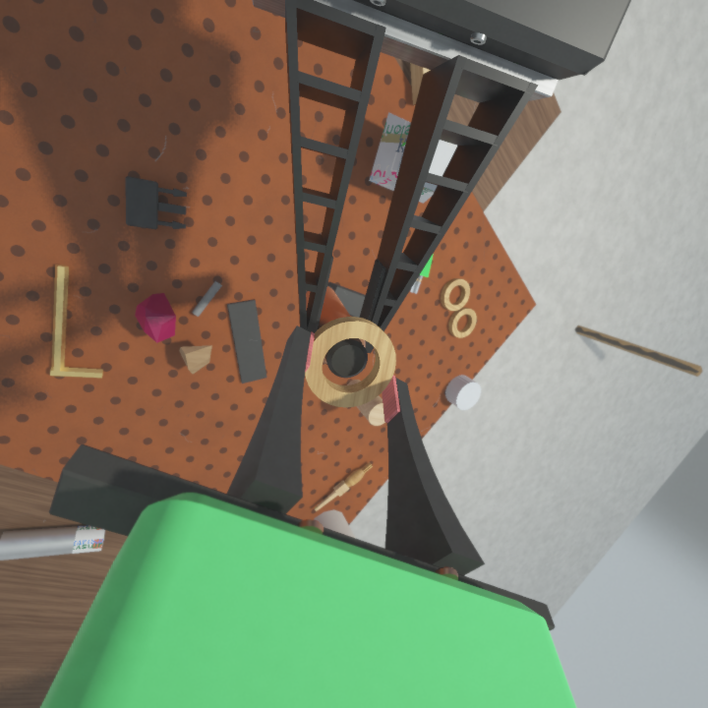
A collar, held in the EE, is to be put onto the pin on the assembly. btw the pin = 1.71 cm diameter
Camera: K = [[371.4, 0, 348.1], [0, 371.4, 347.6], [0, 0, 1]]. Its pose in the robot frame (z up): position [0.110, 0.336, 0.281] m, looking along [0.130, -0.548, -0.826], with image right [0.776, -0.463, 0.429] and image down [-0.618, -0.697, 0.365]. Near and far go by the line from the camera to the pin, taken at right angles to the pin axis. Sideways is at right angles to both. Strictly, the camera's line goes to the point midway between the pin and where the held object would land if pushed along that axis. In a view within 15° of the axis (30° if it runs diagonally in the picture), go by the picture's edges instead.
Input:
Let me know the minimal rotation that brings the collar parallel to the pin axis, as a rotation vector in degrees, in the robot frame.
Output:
[-1, -2, 0]
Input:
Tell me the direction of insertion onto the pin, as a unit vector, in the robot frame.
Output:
[0.20, -0.17, -0.96]
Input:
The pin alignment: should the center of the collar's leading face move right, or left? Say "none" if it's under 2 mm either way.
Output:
none
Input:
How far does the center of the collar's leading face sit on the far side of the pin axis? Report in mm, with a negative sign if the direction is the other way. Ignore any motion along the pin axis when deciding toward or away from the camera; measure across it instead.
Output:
-1.4
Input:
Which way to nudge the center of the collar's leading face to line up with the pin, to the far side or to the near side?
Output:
Far side
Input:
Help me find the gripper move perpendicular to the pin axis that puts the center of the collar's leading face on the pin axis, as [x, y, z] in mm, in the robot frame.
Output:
[-0.2, -1.4, 0.2]
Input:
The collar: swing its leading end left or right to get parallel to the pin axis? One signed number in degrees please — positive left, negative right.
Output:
-2.0
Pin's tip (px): (348, 360)
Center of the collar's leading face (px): (347, 359)
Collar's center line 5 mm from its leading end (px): (350, 364)
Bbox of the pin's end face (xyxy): [331, 344, 364, 375]
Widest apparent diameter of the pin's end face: 34 px
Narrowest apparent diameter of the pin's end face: 30 px
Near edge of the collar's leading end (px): (330, 321)
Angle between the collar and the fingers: 19.5 degrees
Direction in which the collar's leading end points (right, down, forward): [-0.21, -0.35, 0.91]
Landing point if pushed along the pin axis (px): (347, 357)
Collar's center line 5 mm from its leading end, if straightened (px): (350, 364)
